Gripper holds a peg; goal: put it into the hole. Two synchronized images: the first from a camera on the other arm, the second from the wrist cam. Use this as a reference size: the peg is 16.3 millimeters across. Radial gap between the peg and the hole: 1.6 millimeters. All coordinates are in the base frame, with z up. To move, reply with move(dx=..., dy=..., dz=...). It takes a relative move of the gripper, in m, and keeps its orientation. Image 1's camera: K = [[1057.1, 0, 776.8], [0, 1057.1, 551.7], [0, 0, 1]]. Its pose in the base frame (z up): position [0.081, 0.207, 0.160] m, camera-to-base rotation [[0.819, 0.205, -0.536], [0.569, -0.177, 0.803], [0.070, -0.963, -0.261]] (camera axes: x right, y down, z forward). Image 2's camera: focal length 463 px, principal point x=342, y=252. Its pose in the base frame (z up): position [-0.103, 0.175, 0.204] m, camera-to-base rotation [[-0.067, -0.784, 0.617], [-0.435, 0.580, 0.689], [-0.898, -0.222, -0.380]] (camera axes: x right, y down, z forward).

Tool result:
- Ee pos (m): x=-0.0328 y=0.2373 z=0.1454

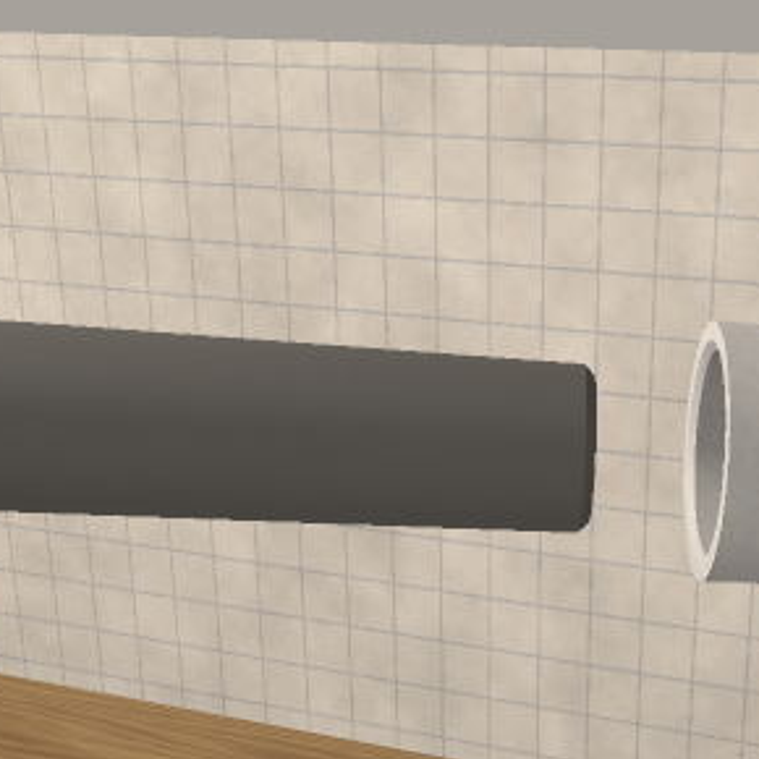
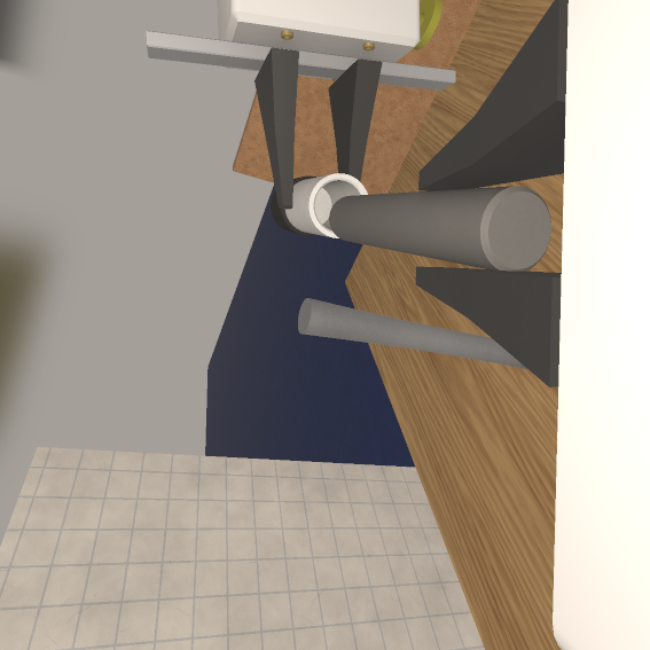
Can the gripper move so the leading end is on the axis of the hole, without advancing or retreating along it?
move(dx=0.0032, dy=-0.0029, dz=0.0011)
